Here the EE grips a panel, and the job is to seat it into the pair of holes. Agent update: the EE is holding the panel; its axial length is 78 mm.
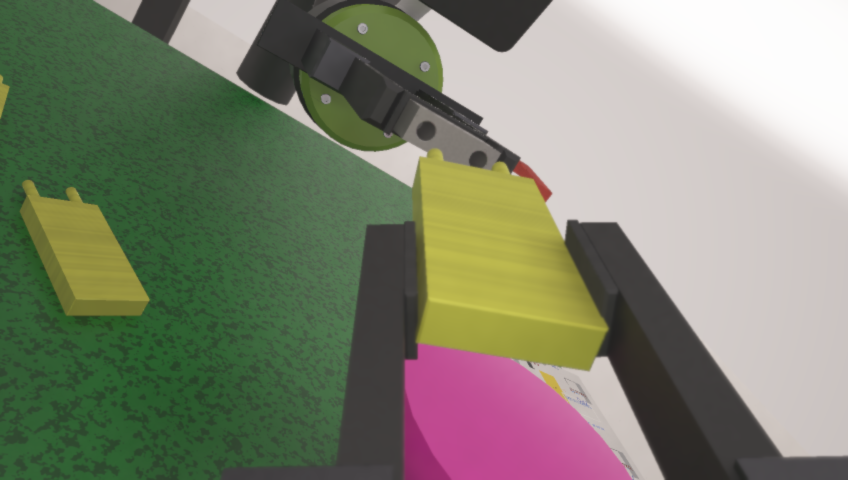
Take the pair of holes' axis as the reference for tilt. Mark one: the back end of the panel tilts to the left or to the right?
left
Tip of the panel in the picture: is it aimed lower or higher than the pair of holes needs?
higher
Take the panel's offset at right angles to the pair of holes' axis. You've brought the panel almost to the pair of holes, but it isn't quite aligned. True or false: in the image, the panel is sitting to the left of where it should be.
False
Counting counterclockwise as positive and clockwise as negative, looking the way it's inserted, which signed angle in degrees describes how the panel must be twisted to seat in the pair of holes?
-19°
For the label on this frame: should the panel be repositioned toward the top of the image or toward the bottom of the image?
Top
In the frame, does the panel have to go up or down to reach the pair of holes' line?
It has to go up in the frame.
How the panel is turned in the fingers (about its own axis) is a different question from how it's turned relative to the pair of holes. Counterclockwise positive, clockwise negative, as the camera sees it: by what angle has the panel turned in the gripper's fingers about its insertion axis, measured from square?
-13°
